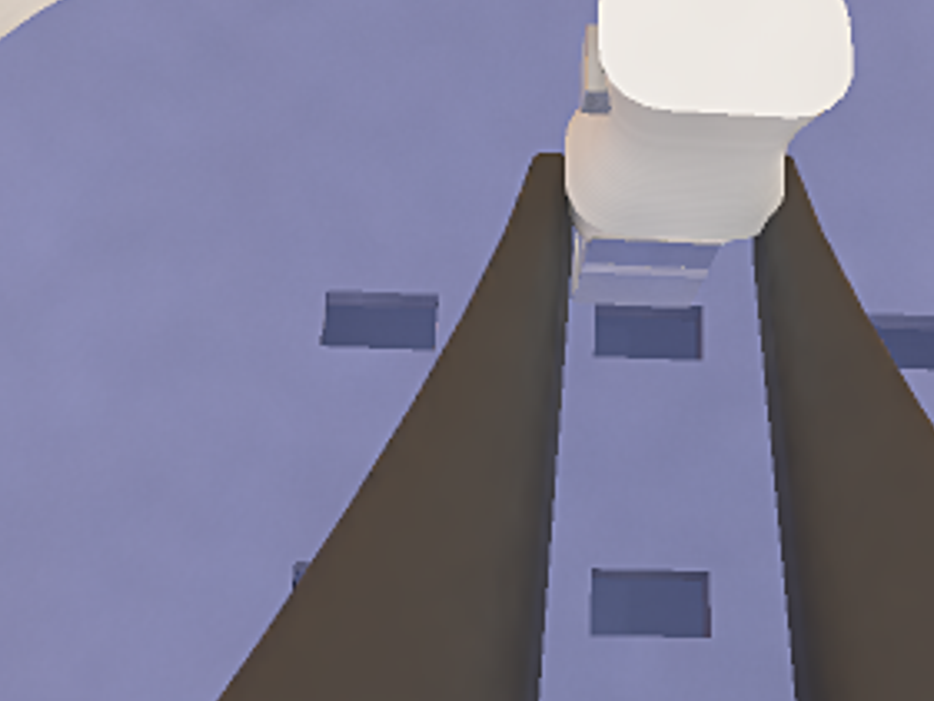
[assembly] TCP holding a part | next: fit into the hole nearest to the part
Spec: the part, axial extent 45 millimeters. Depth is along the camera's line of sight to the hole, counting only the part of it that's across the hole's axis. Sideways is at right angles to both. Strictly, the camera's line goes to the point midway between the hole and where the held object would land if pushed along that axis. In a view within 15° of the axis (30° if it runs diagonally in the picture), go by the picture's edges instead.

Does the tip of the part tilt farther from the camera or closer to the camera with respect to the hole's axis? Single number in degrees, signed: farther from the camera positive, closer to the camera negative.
0

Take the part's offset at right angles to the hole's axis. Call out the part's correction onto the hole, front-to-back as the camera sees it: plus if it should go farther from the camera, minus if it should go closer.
+5 mm

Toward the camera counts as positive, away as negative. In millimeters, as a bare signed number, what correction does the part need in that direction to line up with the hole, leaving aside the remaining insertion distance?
-5
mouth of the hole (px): (648, 331)
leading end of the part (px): (630, 279)
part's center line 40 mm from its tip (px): (712, 66)
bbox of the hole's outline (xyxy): [594, 301, 703, 360]
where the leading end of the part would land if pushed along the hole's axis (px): (598, 364)
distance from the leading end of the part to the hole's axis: 6 mm
